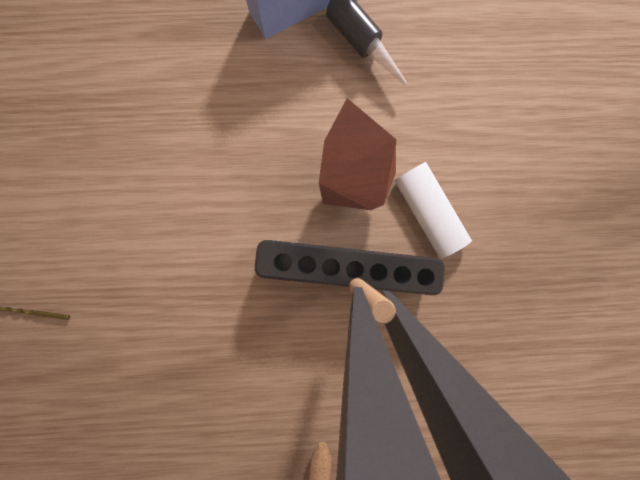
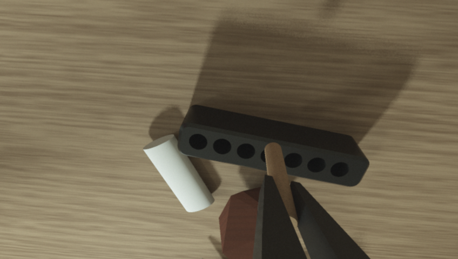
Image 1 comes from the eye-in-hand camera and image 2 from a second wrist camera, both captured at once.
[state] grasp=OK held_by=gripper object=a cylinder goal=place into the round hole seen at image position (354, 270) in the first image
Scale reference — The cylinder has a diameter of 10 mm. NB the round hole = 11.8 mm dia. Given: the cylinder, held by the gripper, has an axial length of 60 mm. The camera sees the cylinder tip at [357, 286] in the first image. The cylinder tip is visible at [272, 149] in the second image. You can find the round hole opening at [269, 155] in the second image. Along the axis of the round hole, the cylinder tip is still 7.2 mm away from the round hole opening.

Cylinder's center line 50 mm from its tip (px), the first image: [377, 305]
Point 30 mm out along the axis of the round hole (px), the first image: [364, 273]
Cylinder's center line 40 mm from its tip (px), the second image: [280, 192]
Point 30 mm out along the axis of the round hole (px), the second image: [273, 186]
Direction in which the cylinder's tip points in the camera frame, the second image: [0.06, -0.44, 0.90]
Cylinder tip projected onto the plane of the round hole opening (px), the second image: [271, 143]
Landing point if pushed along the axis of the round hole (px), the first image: [355, 284]
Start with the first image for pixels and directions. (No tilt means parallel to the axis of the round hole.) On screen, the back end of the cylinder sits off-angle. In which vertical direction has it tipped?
Down
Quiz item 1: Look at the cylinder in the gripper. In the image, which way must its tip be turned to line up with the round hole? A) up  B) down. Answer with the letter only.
B
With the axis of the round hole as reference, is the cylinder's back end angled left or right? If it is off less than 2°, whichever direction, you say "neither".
neither
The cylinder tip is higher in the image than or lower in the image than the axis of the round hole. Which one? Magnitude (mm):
Lower, 10 mm
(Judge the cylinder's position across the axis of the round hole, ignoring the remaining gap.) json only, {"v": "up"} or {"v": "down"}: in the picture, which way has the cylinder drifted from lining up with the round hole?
{"v": "down"}
